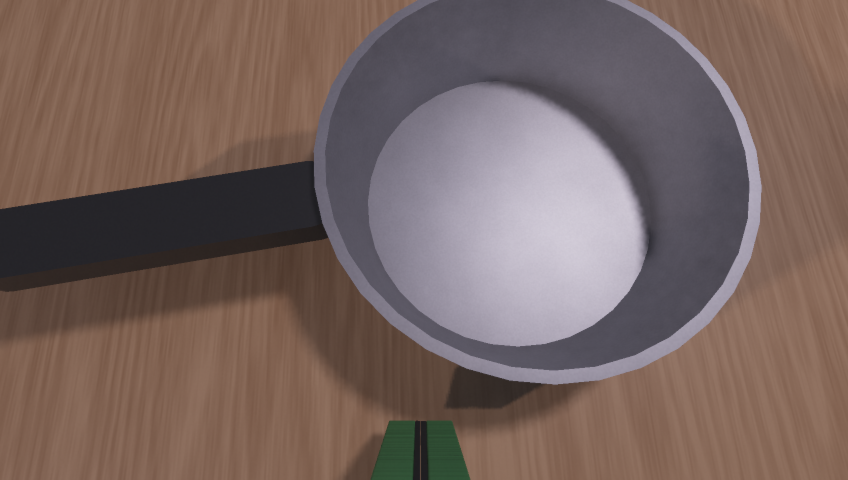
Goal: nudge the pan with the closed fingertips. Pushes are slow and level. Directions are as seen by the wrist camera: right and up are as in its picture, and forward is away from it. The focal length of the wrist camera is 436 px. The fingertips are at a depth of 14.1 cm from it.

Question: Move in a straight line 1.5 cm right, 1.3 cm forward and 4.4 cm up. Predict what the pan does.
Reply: It slides along with almost no turn.

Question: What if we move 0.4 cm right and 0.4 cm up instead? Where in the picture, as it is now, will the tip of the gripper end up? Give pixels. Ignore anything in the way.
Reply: (433, 427)

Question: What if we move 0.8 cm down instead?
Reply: (420, 462)

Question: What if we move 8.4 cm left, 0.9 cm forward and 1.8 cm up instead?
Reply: (176, 375)
